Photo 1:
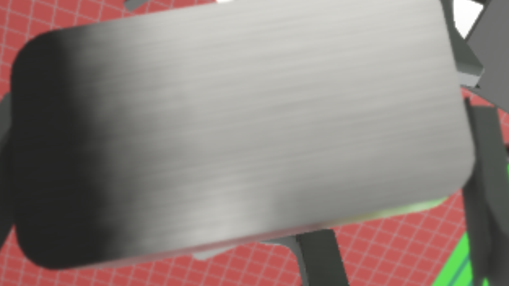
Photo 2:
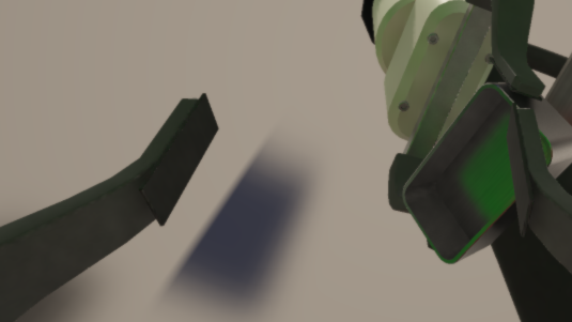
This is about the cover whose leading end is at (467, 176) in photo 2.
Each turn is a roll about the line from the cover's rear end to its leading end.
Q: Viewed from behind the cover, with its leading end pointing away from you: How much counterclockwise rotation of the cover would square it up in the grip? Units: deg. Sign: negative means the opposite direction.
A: -12

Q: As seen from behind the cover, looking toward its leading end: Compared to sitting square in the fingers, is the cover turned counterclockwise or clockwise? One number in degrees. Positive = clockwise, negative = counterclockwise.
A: -12

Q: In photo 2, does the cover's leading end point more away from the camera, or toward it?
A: toward

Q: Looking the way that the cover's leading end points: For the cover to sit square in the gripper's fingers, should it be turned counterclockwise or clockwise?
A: clockwise

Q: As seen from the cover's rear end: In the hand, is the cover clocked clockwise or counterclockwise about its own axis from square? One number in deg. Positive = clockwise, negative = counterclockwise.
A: -12
